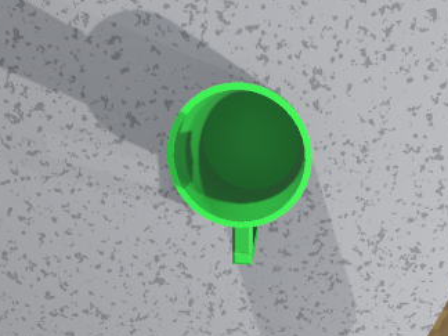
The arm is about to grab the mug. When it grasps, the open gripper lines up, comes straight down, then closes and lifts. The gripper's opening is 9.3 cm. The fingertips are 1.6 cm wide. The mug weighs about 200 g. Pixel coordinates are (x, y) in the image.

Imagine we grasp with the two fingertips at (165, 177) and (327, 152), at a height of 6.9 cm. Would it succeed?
Yes.
